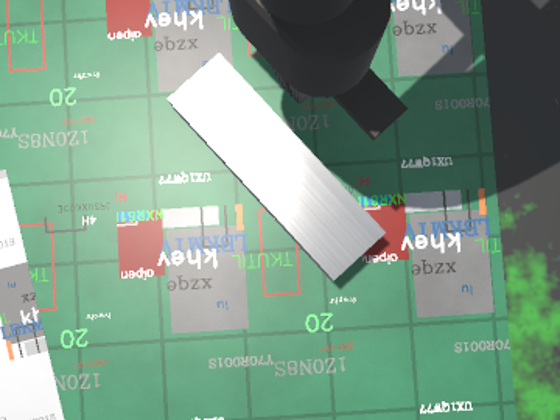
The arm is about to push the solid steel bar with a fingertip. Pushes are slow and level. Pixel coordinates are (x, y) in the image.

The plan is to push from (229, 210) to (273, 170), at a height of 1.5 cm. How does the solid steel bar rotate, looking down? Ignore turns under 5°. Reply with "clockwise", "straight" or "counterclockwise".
straight
